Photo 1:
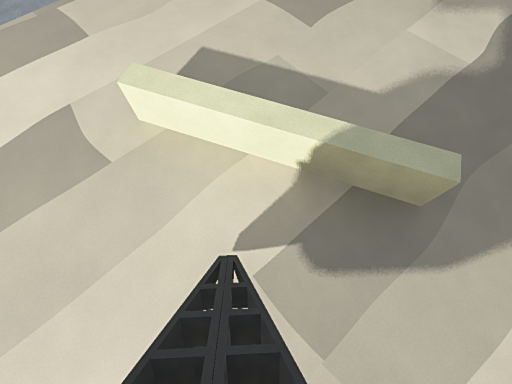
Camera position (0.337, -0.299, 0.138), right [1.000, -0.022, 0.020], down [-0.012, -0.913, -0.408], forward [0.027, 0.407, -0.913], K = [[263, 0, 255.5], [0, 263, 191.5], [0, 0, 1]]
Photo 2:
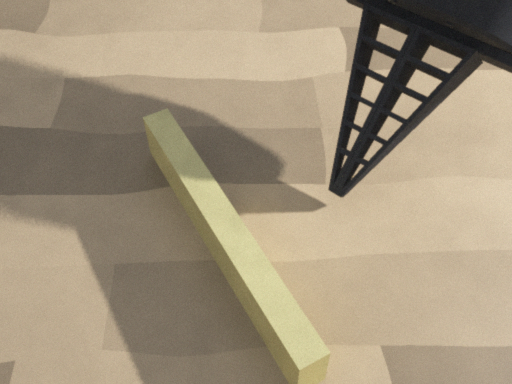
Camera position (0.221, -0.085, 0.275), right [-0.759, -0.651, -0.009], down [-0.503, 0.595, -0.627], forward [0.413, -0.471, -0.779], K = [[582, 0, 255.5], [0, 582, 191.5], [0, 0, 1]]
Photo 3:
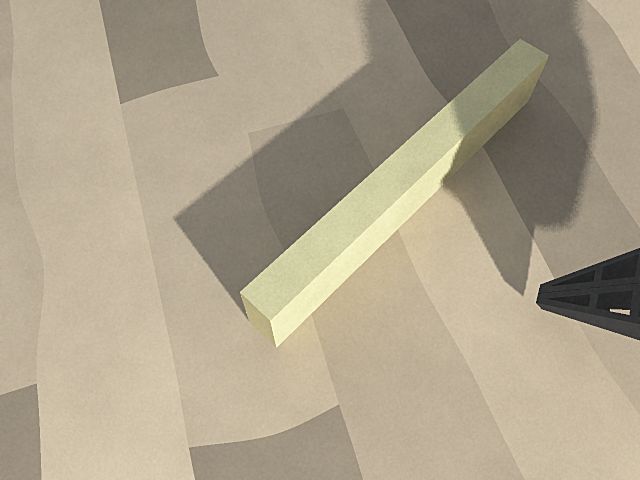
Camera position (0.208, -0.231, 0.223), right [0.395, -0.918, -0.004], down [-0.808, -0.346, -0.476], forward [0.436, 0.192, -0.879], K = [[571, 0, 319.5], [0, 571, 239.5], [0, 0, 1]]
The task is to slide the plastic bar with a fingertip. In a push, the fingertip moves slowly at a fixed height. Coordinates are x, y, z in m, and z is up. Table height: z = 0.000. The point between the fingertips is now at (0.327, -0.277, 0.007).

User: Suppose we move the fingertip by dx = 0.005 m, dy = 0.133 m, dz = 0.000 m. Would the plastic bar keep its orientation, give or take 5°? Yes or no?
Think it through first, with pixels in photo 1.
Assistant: The push goes from (228, 259) to (238, 64).
In photo 1, it goes mostly up.
The center of mass is at (277, 134). Projected to the push's height, it's at (275, 143).
The push's line passes left of the center of mass.
Pushing up, left of the center of mass, turns it clockwise.
Answer: No

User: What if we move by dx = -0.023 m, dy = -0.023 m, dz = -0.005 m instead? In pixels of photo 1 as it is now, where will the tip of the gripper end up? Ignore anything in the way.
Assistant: (179, 312)

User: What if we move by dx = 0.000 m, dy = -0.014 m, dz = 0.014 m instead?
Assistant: (224, 287)

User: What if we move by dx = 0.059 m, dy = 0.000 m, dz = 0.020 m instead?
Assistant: (363, 249)

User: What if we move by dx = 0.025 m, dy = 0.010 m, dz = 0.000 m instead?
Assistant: (277, 238)
